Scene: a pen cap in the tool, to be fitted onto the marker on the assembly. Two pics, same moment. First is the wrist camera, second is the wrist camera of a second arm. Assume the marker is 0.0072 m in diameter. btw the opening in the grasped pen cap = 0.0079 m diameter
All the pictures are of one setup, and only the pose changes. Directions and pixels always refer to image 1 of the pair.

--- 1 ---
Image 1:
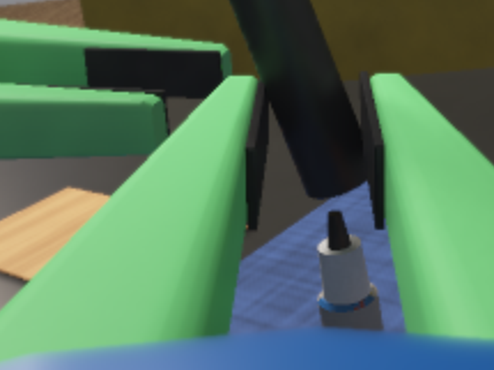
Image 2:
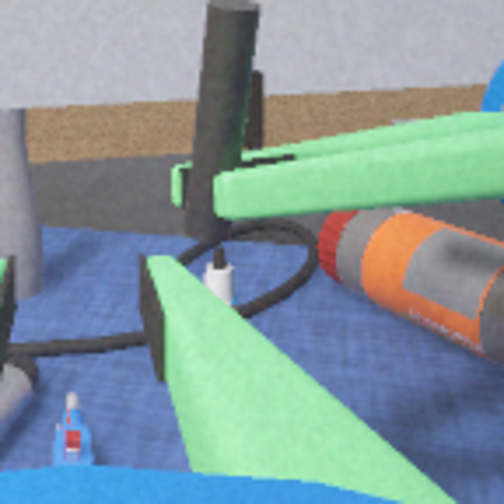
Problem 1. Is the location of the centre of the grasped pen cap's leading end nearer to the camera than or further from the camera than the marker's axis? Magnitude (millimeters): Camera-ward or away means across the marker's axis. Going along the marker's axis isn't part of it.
further, 2.4 mm
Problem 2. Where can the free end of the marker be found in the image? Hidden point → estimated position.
[334, 212]

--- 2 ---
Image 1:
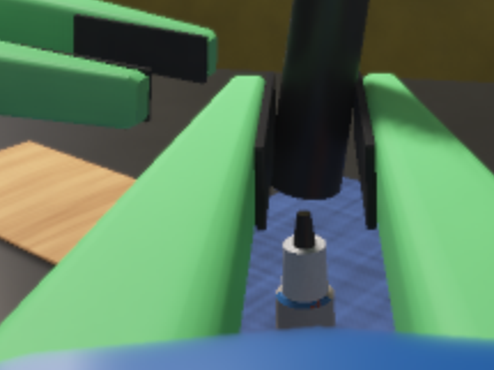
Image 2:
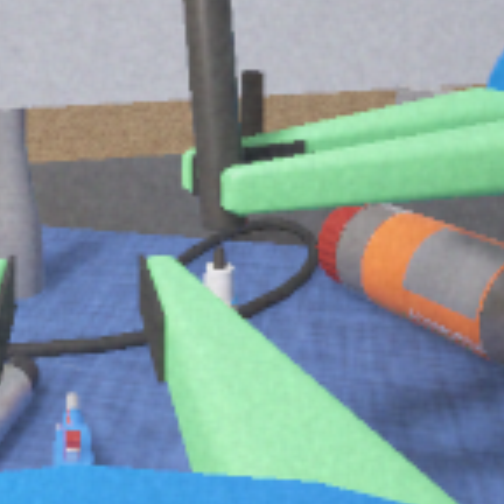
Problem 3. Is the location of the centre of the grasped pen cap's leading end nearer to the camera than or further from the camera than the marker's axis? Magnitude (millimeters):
nearer, 1.3 mm
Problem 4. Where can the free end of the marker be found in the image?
[303, 212]

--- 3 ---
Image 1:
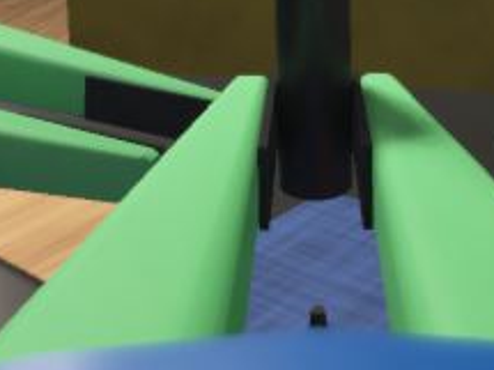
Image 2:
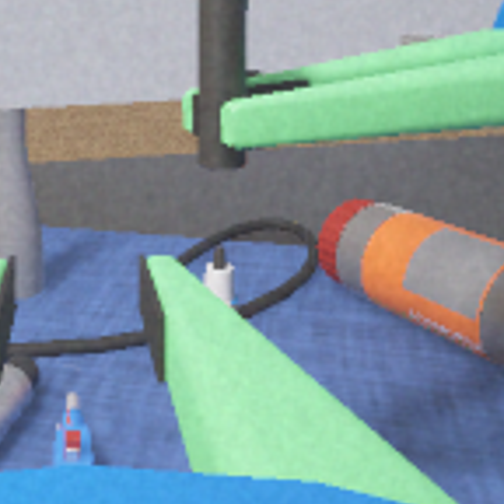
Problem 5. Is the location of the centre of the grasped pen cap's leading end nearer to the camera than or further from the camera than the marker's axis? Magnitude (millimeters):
nearer, 0.3 mm
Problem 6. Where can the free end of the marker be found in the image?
[318, 309]

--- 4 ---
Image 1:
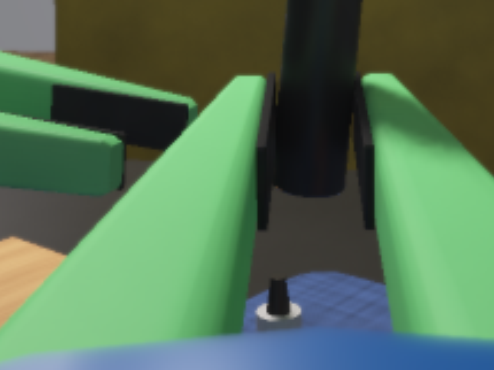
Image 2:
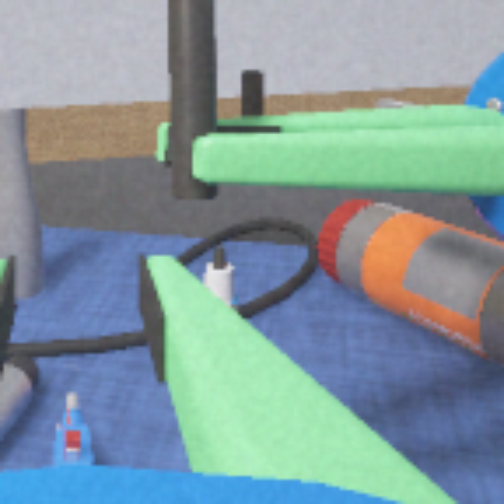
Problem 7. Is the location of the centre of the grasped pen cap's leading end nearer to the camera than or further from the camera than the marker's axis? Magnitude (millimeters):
further, 4.0 mm
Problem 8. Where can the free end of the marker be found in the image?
[278, 276]
